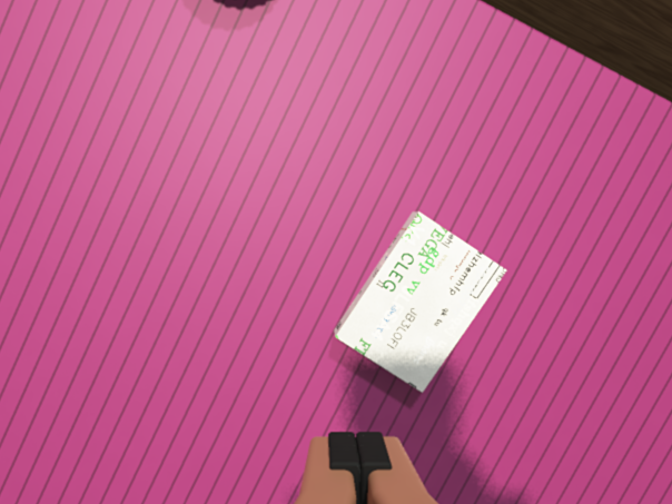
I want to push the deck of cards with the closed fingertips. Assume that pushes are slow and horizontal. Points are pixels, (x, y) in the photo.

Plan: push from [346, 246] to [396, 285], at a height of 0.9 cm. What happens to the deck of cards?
It slides along with almost no turn.
